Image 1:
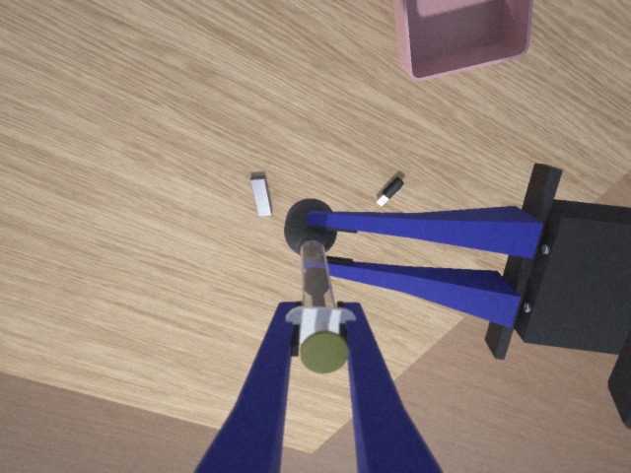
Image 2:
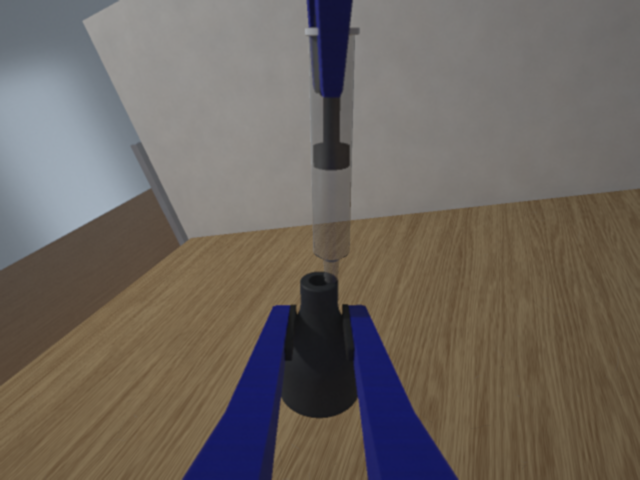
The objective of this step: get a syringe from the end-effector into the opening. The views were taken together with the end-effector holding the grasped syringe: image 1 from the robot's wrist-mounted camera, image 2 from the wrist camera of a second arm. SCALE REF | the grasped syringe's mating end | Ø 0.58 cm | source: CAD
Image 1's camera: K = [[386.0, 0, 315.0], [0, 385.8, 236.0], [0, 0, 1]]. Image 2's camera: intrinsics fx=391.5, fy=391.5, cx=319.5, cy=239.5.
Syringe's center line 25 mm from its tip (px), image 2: [331, 216]
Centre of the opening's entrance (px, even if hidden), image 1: [311, 250]
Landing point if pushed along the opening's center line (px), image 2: [331, 280]
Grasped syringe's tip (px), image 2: [331, 279]
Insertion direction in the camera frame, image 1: [-0.02, -0.34, 0.94]
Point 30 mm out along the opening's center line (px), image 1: [311, 274]
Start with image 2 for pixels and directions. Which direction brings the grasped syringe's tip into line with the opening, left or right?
Left
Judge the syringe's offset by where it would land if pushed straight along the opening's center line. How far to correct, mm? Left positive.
4.4 mm
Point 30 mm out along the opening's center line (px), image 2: [319, 201]
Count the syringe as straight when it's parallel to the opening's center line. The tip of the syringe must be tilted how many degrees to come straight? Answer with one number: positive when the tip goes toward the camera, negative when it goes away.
+2.0°
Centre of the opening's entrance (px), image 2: [319, 280]
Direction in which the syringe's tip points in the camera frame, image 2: [0.01, 0.89, 0.45]
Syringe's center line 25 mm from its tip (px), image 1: [313, 262]
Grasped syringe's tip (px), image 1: [311, 243]
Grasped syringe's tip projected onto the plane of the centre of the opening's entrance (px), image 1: [311, 243]
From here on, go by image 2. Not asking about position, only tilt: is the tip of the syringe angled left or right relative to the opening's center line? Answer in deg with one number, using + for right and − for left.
+0.6
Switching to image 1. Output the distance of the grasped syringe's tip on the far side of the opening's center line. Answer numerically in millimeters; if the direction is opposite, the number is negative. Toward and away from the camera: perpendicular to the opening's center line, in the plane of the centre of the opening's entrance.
-4.4
